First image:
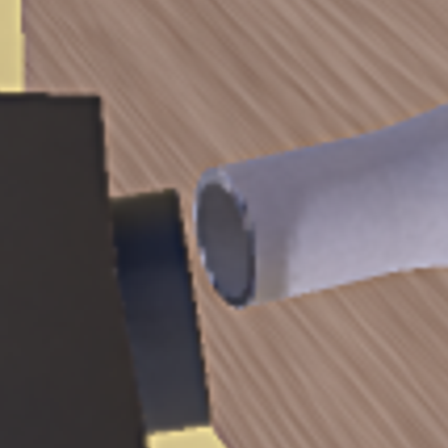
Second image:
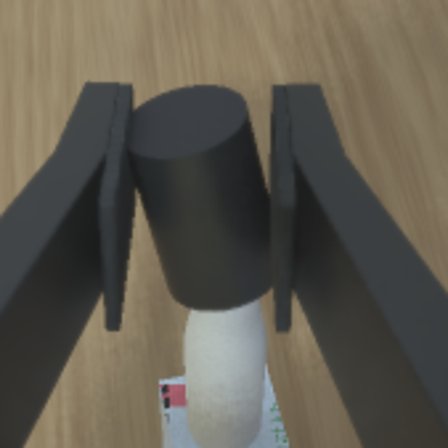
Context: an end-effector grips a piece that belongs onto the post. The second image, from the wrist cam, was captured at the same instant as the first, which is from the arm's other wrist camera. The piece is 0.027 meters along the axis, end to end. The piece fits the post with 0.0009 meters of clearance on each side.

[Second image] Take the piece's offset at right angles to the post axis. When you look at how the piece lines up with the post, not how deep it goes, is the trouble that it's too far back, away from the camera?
No
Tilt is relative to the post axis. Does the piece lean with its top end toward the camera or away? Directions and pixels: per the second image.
away
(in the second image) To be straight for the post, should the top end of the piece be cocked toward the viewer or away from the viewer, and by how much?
Toward the viewer, 17.8°
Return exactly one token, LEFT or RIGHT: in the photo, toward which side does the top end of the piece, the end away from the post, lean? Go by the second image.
LEFT
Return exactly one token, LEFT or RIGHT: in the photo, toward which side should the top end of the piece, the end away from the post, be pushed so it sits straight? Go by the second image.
RIGHT
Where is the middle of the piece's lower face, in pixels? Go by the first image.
(195, 306)
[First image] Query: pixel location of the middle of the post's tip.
(223, 239)
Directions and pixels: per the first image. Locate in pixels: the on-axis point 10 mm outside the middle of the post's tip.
(104, 267)
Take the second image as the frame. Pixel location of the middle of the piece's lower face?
(225, 271)
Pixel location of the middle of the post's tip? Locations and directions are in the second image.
(226, 257)
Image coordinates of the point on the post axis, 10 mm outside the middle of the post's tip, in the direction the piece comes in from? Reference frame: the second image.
(227, 220)
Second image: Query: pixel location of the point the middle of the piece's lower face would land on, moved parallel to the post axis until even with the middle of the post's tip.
(225, 289)
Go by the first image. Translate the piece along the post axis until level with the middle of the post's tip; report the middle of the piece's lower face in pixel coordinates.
(255, 292)
